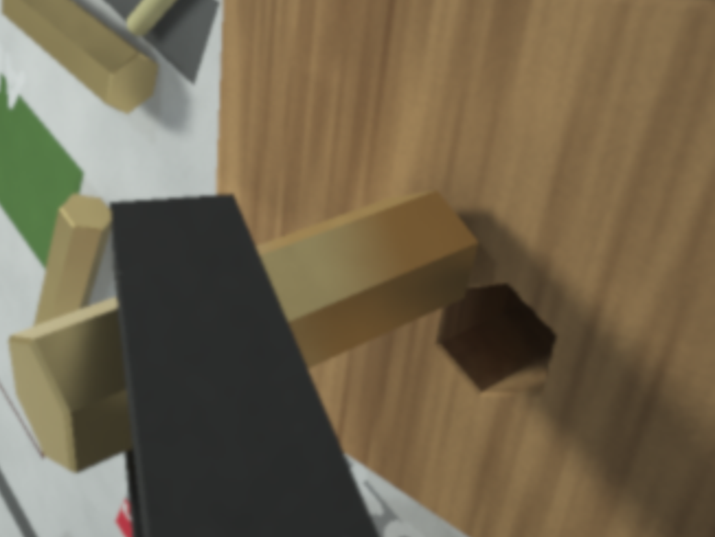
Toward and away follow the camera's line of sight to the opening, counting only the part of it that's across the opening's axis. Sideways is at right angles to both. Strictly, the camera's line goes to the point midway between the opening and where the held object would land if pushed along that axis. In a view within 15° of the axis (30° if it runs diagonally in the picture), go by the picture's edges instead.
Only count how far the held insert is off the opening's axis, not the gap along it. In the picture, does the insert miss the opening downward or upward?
It misses upward in the picture.
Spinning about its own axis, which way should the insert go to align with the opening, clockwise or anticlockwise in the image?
It should go anticlockwise.
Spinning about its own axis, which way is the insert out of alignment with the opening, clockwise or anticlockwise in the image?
It's out clockwise.
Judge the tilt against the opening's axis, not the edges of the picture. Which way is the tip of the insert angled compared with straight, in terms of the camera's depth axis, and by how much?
Toward the camera, 5.9°
